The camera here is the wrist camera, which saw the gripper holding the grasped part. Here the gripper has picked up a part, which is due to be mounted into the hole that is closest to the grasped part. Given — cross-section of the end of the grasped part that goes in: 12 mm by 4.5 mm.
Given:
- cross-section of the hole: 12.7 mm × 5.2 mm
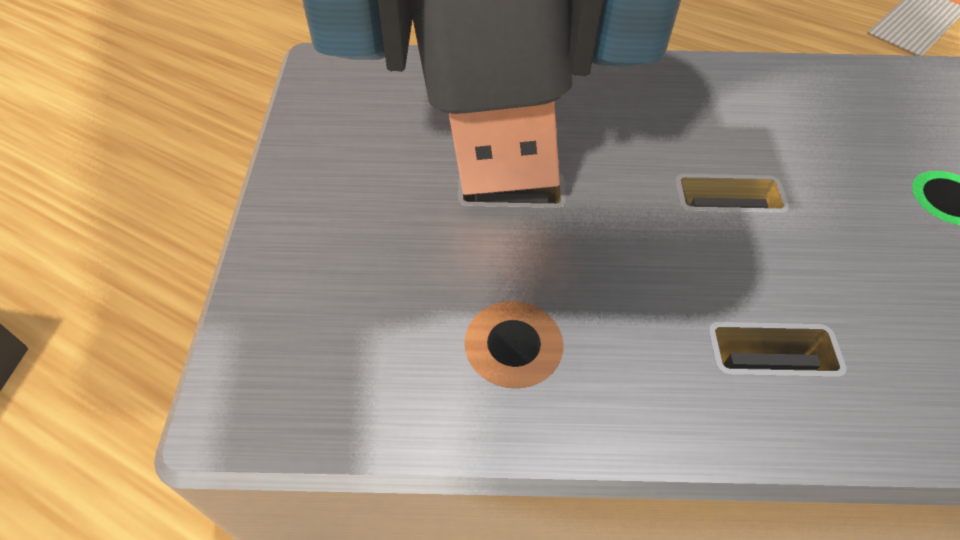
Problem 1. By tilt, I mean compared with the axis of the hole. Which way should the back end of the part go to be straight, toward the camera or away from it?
Toward the camera, by 14.7°.
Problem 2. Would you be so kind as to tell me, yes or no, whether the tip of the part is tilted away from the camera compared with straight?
No
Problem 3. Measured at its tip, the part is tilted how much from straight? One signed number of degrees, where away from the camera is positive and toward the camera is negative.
-14.7°
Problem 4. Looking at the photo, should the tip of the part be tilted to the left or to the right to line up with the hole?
To the left.
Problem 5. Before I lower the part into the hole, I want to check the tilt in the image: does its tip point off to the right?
Yes
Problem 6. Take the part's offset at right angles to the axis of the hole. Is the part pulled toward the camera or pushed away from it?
pulled
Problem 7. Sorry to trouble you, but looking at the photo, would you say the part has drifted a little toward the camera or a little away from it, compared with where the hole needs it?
toward
